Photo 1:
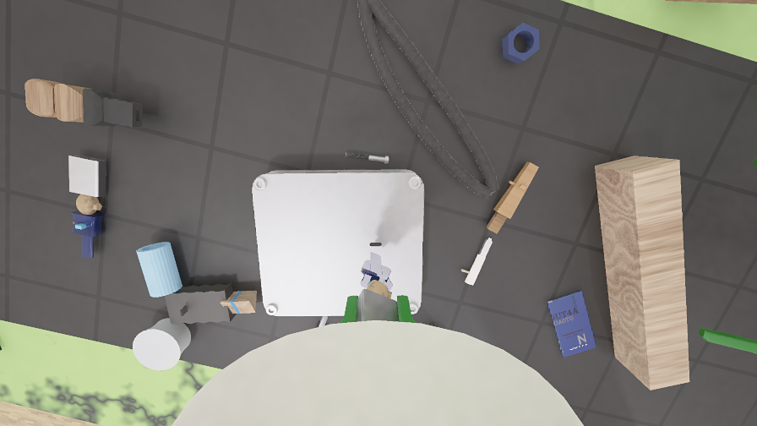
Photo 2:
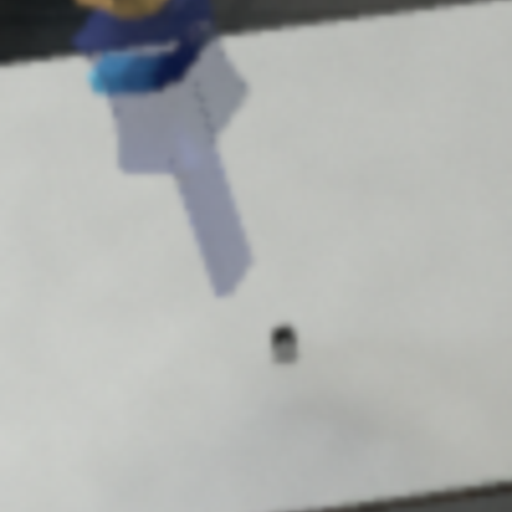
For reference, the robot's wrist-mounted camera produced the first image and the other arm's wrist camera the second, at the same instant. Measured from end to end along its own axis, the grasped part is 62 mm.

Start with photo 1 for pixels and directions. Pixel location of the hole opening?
(375, 244)
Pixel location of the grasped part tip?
(375, 254)
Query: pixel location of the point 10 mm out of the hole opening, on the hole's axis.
(375, 250)
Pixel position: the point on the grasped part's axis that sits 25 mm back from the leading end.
(376, 280)
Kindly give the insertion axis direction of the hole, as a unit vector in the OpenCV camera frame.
[0.00, -0.23, 0.97]
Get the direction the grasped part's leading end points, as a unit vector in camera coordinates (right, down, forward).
[-0.03, -0.37, 0.93]
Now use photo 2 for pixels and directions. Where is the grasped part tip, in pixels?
(234, 277)
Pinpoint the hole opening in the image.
(284, 344)
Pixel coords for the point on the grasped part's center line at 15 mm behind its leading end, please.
(187, 136)
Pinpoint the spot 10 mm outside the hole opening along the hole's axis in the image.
(269, 249)
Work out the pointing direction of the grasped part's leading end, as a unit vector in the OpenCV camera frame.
[0.21, 0.79, 0.57]
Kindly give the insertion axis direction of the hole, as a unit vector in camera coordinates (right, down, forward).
[0.07, 0.83, 0.55]
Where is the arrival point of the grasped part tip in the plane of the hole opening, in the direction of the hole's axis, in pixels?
(246, 350)
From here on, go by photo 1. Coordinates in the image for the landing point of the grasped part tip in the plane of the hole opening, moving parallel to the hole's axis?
(375, 250)
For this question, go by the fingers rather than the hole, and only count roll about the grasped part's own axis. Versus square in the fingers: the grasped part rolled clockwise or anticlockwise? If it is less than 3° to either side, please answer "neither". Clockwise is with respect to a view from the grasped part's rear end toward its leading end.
Clockwise
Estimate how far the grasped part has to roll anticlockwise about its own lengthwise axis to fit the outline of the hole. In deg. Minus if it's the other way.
26
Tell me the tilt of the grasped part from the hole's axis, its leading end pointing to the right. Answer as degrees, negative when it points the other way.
-2
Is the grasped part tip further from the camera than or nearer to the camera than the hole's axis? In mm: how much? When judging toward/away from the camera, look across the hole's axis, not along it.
3.5 mm further
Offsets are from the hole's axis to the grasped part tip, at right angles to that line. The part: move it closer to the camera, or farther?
Closer
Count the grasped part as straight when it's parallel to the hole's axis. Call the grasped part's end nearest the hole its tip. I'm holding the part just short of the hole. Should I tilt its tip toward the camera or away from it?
Away from the camera.
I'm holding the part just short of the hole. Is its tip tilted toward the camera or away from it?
Toward the camera.
